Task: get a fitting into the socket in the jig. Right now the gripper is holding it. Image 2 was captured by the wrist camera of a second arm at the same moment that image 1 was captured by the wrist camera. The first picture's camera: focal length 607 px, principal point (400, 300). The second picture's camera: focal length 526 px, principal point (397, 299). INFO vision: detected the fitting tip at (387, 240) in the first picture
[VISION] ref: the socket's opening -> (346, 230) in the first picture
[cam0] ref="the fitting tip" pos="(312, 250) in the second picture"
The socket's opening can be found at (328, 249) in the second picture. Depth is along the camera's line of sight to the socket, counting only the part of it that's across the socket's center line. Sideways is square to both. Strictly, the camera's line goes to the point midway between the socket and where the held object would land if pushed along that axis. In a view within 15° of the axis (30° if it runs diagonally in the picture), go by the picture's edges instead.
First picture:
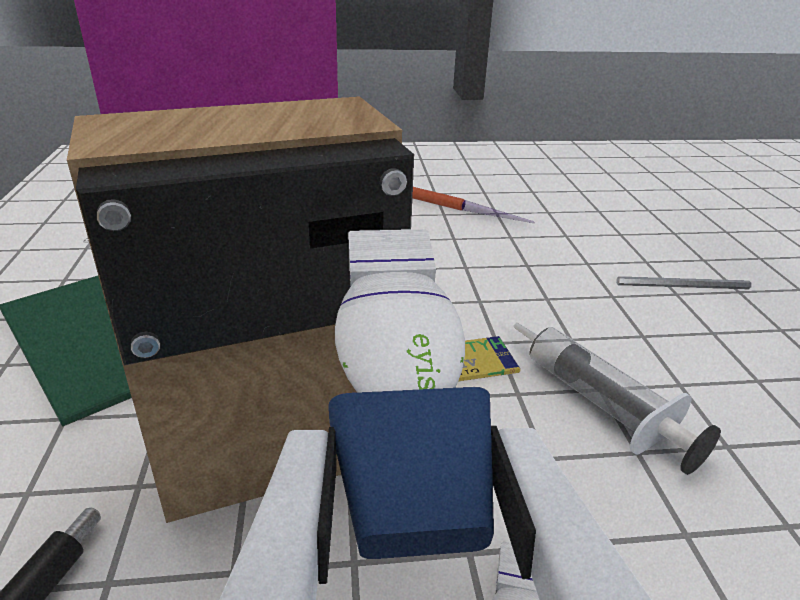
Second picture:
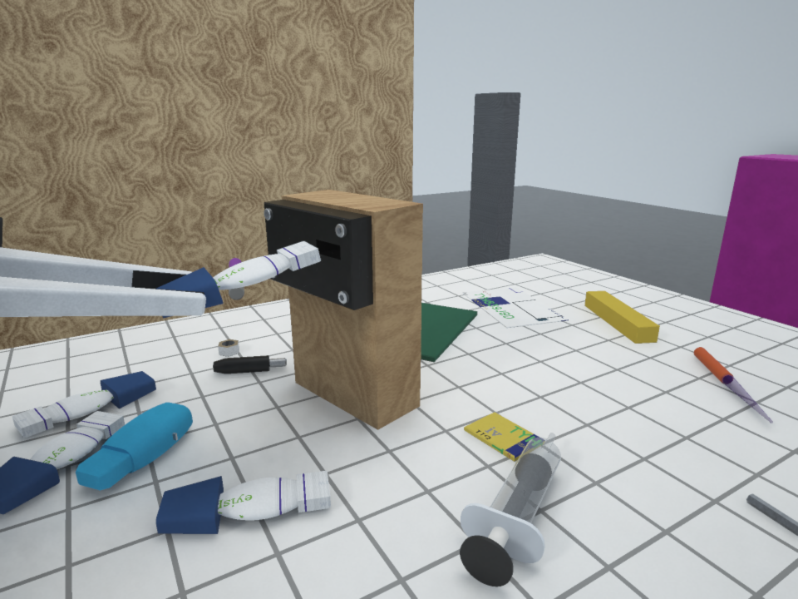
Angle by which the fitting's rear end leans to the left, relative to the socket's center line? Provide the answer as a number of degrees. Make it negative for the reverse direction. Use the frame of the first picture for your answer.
19

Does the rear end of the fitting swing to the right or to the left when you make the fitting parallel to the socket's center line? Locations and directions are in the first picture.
Right

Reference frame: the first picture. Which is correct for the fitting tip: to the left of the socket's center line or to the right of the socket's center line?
Right

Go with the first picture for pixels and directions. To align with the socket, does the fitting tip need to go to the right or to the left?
Left

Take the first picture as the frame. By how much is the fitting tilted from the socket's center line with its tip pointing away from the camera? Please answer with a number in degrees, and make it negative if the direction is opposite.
-1

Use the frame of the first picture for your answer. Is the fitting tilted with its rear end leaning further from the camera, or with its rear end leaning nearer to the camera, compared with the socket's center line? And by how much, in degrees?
Further, 1°

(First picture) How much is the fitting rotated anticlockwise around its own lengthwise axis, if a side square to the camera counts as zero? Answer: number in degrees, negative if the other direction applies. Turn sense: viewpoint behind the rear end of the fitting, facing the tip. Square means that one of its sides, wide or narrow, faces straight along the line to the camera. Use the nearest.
-7

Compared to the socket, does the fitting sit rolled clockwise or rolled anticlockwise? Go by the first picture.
Anticlockwise

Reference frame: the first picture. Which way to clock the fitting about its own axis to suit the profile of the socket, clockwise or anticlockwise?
Clockwise
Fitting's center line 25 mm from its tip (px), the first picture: (398, 324)
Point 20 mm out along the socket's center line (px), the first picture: (376, 271)
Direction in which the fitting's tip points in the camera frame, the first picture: [-0.09, -0.69, 0.72]
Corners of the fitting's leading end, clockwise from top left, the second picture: (304, 241), (317, 248), (320, 260), (307, 252)
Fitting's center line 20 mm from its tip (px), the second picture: (269, 265)
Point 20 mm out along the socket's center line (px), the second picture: (292, 257)
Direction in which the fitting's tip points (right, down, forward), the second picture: [0.85, -0.35, 0.40]
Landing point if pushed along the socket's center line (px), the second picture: (335, 245)
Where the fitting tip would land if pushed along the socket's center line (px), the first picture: (368, 216)

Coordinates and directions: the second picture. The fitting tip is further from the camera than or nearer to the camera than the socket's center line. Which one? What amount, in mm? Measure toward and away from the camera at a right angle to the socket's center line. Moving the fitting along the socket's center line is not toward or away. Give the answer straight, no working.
Nearer, 6 mm

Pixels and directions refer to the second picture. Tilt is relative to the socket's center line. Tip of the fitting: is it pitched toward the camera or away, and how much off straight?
Toward, 18°
